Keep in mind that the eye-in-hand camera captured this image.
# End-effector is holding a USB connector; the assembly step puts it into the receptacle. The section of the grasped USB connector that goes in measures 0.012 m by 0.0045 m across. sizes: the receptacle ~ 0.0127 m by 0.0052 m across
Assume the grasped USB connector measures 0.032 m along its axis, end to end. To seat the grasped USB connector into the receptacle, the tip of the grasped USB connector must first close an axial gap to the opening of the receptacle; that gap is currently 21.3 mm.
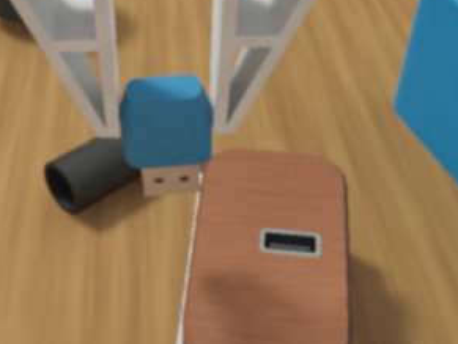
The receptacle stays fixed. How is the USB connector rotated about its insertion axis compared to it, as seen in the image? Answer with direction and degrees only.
counterclockwise 9.8 degrees

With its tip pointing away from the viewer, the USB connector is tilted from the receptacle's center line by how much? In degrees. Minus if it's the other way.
+5.1

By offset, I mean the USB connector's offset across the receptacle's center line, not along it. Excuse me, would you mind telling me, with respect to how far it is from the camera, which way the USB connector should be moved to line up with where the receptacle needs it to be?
Farther from the camera

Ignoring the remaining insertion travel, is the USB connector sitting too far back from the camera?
No.

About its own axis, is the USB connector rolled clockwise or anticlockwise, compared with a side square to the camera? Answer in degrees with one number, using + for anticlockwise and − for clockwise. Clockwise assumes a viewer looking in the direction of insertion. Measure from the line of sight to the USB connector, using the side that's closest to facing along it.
-1.6

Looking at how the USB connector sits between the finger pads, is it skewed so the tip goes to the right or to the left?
right
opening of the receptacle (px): (290, 242)
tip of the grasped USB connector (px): (172, 186)
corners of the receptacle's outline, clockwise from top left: (264, 231), (316, 236), (316, 253), (263, 248)
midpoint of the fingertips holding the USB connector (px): (165, 121)
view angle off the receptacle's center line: 36.5 degrees
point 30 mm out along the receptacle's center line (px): (305, 159)
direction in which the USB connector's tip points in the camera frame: [0.03, 0.59, 0.81]
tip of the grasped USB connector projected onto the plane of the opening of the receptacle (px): (173, 243)
